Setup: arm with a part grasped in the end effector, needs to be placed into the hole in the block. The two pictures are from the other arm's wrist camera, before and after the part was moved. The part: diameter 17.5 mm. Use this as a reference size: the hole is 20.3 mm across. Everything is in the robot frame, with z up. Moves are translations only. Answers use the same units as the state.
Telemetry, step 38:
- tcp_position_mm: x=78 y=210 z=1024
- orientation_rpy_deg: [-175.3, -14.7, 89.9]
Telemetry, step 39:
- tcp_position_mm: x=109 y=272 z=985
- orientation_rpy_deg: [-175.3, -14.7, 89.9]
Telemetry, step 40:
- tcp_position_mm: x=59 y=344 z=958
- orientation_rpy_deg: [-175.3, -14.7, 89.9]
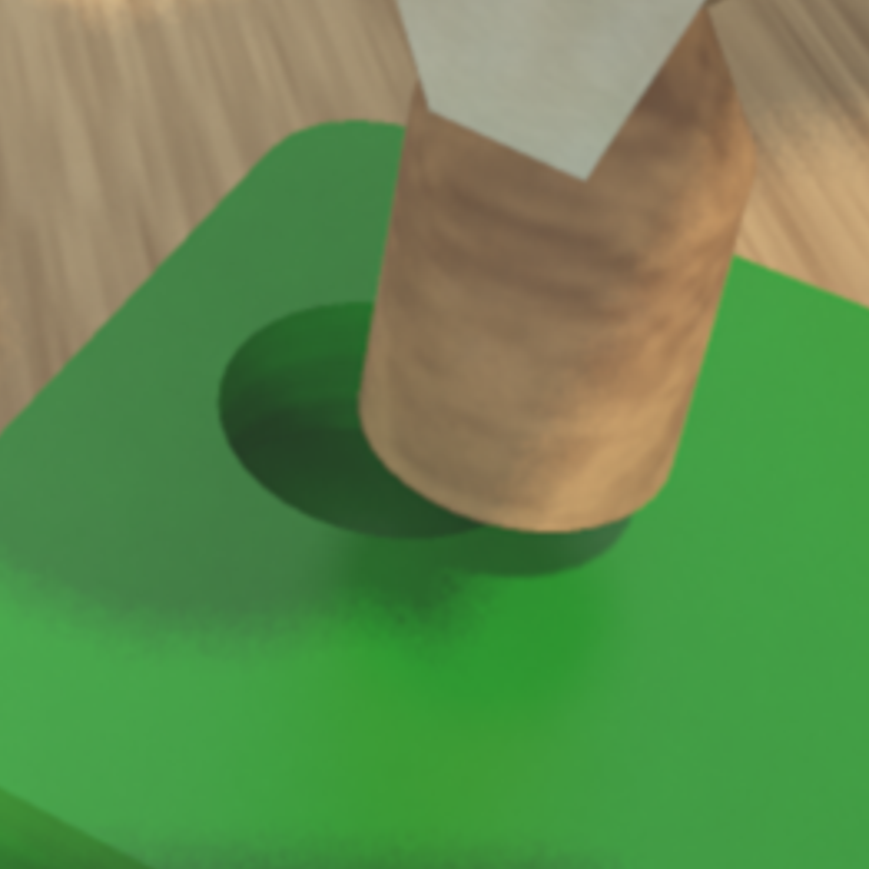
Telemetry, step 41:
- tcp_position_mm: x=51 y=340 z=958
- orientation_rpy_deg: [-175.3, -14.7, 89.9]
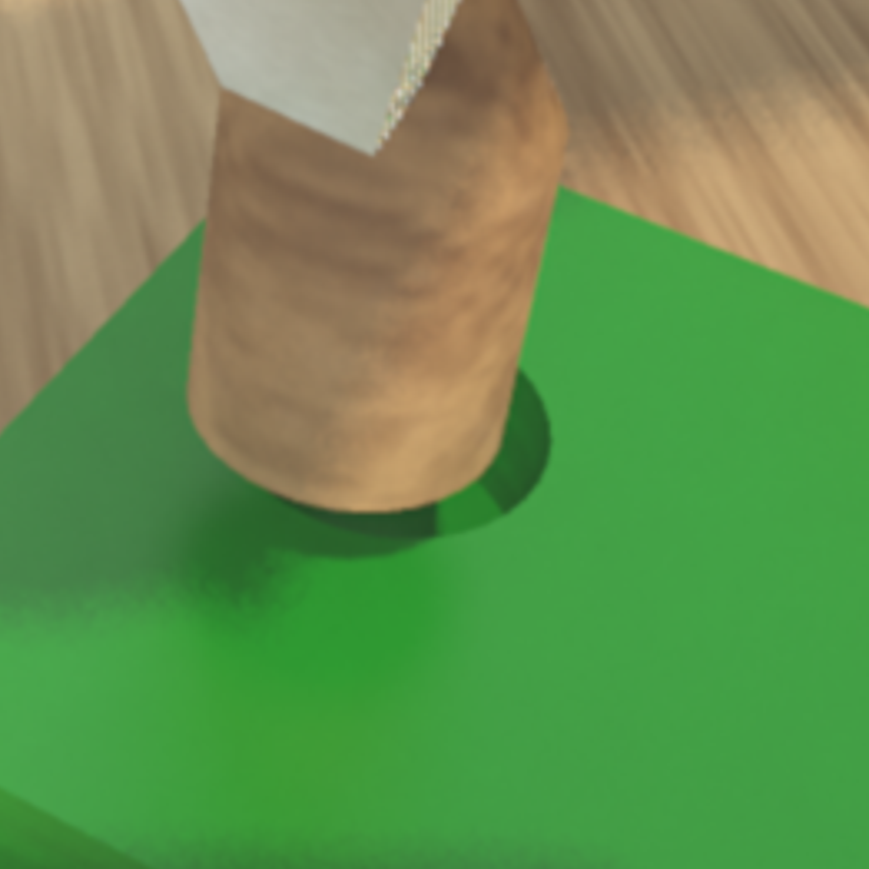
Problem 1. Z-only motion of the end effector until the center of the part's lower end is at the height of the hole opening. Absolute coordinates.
x=51 y=340 z=951

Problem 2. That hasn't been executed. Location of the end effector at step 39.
x=109 y=272 z=985
